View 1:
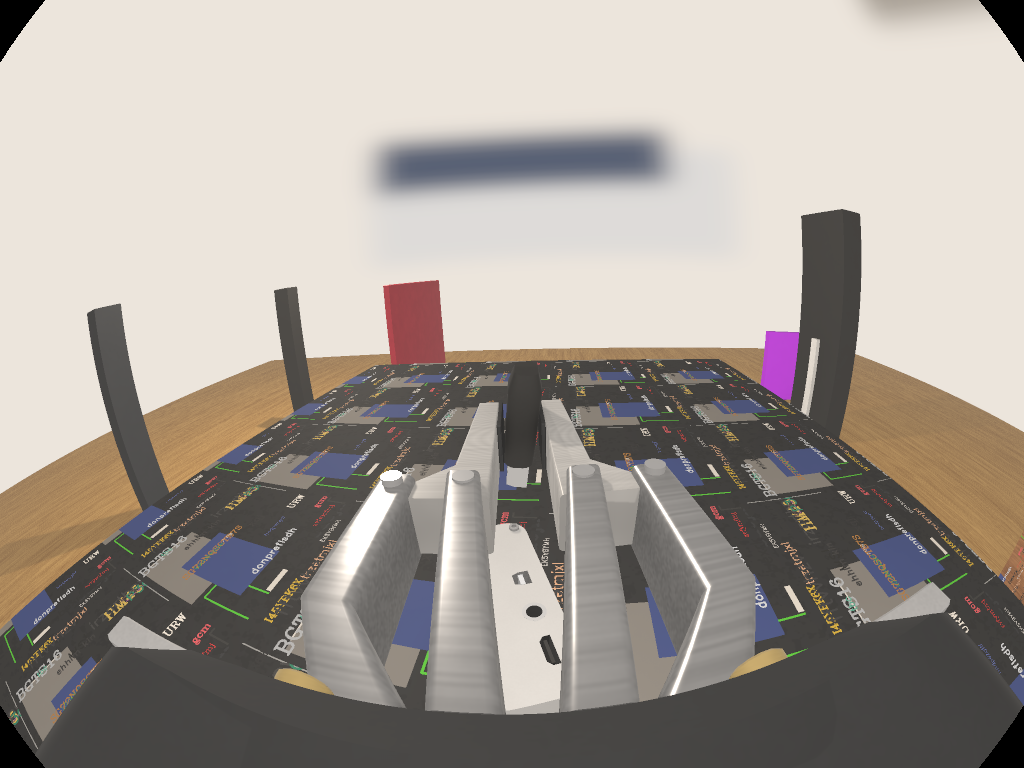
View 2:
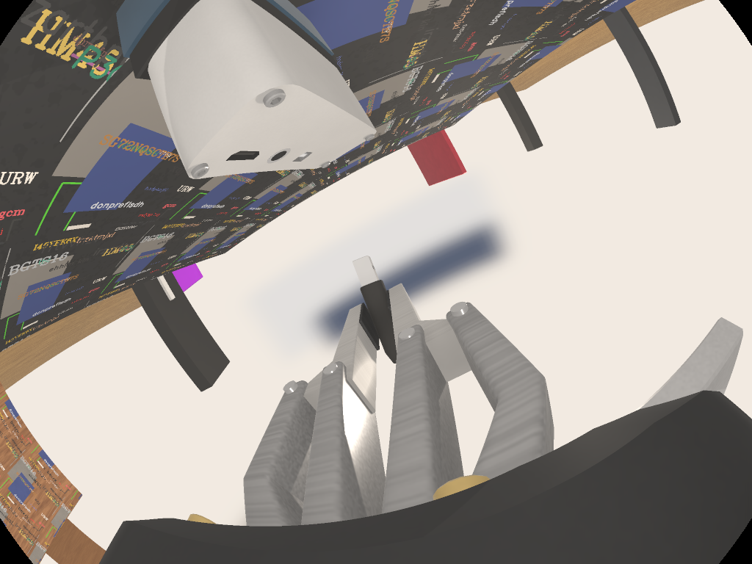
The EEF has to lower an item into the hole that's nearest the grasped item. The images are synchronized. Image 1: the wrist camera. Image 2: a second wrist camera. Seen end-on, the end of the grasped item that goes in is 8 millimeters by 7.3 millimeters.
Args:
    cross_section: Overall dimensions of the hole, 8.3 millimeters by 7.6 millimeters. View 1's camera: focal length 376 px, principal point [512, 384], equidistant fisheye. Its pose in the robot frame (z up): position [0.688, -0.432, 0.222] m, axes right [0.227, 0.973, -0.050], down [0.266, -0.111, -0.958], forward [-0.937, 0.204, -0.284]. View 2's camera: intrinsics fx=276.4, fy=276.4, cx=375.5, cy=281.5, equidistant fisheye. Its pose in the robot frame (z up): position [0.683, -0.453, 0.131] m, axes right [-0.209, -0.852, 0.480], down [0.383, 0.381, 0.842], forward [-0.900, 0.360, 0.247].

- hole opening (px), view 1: [521, 578]
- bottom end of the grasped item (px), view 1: [516, 479]
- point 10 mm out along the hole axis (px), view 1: [520, 562]
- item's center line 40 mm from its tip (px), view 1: [524, 392]
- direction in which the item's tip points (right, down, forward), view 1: [-0.05, 0.82, 0.57]
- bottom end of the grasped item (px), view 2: [361, 258]
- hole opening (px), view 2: [303, 156]
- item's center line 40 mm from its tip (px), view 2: [394, 342]
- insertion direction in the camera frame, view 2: [-0.48, -0.84, -0.25]
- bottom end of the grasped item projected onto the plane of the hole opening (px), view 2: [303, 156]
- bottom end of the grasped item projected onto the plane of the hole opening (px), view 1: [521, 578]
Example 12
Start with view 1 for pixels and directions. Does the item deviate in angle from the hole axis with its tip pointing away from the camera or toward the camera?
away
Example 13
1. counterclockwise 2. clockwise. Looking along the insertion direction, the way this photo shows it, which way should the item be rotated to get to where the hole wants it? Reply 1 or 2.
1
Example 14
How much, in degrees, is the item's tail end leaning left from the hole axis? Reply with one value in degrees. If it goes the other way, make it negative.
-5
